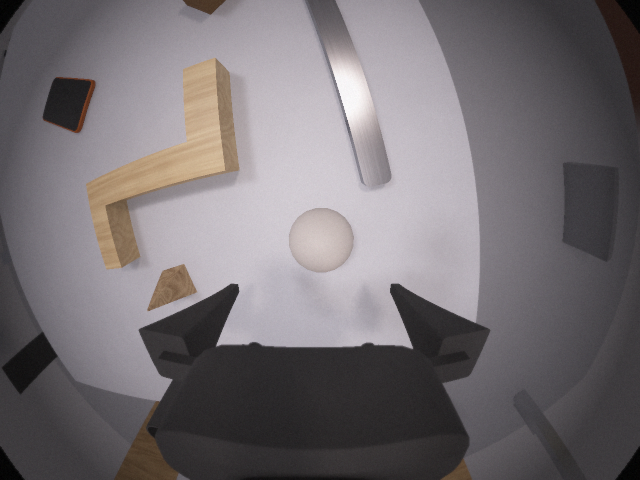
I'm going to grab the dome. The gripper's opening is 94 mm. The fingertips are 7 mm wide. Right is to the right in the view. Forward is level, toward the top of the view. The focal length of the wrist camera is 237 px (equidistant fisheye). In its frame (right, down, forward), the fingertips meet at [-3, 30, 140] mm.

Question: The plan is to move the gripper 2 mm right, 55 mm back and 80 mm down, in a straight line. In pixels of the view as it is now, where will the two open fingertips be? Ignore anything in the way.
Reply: [271, 299] and [363, 299]

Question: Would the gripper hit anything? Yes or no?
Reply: Yes
